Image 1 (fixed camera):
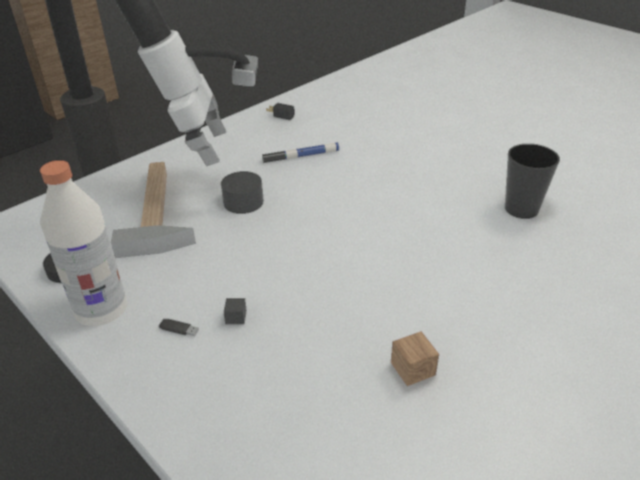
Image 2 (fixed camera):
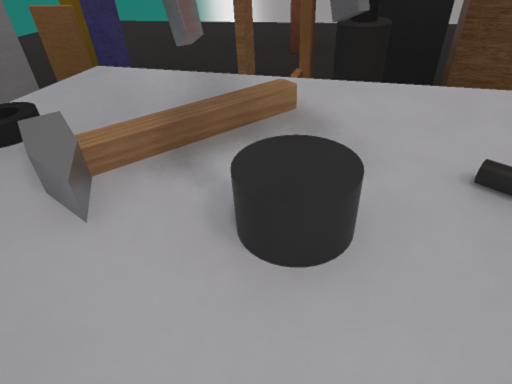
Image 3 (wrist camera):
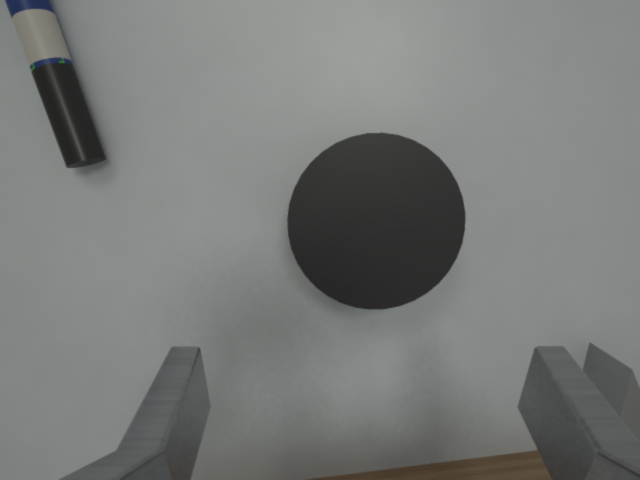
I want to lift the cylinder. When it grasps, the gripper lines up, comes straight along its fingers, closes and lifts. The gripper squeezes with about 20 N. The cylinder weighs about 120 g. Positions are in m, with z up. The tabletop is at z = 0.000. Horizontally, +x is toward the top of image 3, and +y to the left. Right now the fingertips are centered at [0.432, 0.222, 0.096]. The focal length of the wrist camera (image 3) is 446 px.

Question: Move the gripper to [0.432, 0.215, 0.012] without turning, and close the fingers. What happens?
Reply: A finger catches its edge, and pushes it aside.

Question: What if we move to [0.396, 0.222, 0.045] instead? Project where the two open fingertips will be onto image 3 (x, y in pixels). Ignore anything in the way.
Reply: [244, 408] and [459, 408]
